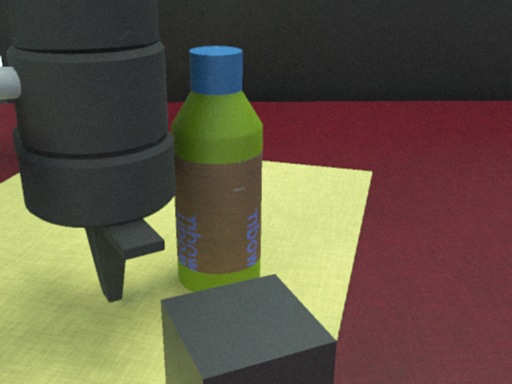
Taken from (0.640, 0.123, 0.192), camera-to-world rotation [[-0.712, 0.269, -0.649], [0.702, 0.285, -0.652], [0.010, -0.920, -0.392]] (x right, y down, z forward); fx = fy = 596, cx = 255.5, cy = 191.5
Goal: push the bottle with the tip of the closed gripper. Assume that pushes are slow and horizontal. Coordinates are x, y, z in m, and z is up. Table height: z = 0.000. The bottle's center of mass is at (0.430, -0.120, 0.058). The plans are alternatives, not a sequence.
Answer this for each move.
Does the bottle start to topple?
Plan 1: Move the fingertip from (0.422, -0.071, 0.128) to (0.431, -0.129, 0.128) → Yes
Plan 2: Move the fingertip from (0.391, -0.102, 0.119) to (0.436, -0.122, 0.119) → Yes
